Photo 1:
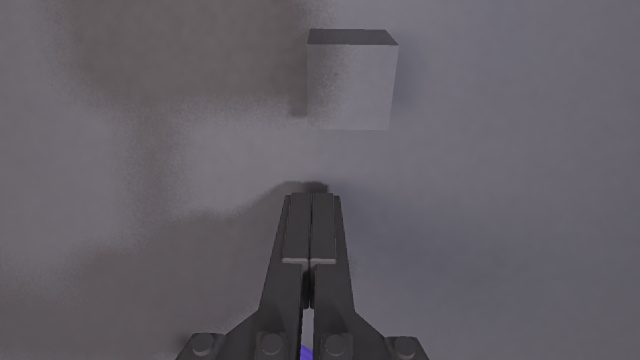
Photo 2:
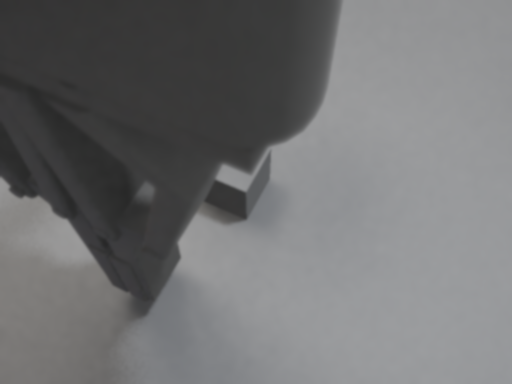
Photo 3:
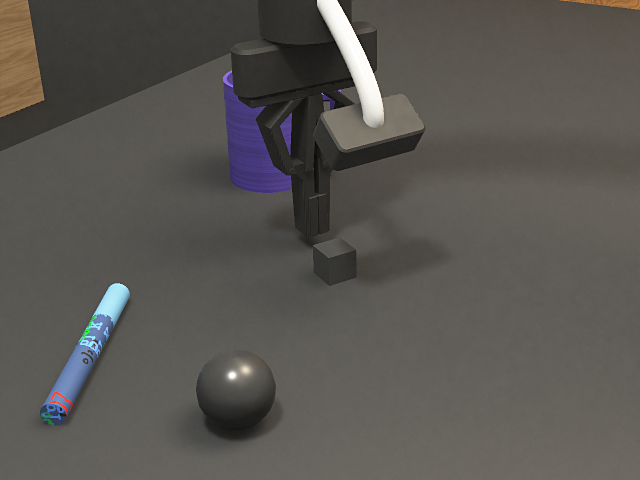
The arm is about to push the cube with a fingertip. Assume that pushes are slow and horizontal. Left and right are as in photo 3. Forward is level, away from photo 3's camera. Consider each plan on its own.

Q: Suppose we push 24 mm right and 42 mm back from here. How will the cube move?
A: It slides, and turns clockwise by about 30° (seen from above).

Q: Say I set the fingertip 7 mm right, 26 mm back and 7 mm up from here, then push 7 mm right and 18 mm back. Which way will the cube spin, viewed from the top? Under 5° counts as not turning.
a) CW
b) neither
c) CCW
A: b
